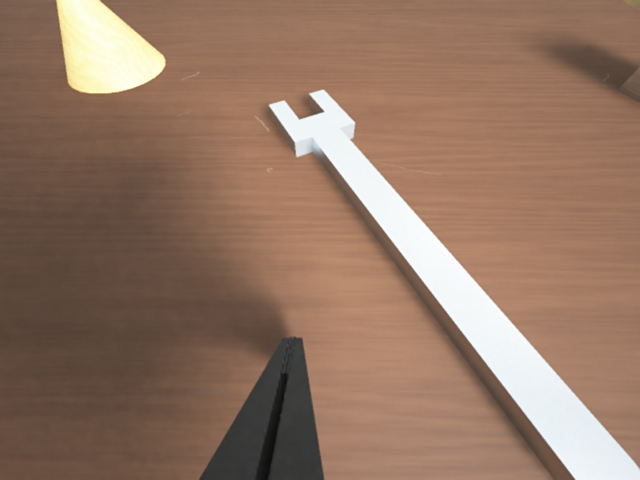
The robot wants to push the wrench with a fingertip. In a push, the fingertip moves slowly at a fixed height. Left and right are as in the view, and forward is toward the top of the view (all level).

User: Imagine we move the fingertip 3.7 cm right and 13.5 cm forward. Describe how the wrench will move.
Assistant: It slides, and turns clockwise by about 15° (seen from above).

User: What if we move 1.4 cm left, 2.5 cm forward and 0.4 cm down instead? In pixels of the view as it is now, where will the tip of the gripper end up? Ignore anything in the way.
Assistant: [265, 293]

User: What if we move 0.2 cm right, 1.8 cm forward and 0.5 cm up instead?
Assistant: [298, 301]

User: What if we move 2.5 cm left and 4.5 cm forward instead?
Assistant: [244, 249]
